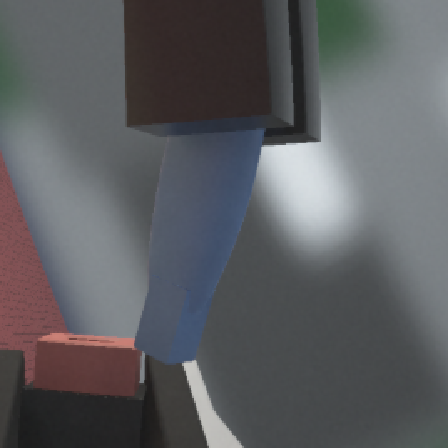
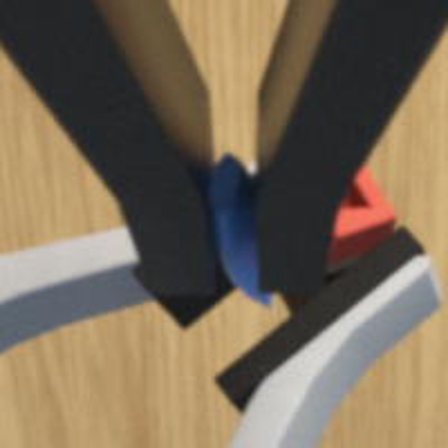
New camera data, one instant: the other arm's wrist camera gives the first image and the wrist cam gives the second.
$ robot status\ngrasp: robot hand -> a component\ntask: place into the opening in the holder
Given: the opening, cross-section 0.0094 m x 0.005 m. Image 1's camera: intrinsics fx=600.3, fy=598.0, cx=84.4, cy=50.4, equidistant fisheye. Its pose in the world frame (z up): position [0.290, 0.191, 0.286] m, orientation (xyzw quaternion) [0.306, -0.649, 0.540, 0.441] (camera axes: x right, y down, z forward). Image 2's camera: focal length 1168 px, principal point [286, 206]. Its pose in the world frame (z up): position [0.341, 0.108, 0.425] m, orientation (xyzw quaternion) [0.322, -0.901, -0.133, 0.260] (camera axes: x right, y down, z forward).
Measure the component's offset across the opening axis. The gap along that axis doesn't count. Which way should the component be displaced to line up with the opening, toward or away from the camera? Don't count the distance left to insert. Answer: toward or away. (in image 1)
away

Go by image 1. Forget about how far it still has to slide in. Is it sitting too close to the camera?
Yes

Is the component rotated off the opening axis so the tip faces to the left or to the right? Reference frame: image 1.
left

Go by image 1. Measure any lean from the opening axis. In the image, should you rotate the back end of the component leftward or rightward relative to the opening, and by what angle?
Leftward, 10.1°

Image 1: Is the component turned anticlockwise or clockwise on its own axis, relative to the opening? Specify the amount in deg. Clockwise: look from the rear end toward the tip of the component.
clockwise, 33.5°

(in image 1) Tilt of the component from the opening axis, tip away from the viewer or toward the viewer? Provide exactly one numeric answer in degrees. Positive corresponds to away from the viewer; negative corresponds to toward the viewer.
16.6

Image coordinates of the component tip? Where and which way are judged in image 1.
[159, 352]

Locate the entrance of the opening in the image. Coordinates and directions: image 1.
[92, 339]

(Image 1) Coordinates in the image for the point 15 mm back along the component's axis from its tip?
[188, 246]

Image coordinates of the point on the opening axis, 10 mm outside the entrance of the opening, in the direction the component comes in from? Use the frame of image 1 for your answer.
[95, 281]

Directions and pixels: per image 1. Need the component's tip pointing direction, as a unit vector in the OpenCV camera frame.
[-0.22, 0.97, -0.06]

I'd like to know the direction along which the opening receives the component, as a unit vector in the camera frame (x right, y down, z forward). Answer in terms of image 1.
[-0.06, 0.93, -0.36]

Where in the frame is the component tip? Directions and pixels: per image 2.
[261, 282]

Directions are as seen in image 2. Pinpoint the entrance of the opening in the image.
[346, 190]

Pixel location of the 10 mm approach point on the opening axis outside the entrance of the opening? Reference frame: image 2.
[353, 152]

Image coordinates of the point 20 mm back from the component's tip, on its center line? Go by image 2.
[247, 243]

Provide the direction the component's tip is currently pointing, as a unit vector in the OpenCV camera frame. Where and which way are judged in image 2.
[0.08, 0.33, 0.94]

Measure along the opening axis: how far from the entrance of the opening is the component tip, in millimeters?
1 mm

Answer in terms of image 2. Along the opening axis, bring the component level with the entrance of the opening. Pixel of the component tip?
[261, 286]

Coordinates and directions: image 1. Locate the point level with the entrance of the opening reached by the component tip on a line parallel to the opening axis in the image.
[158, 361]

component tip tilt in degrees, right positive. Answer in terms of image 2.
6.4

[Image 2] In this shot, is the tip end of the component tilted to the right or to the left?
It's tilted to the right.

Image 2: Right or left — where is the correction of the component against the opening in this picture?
Right
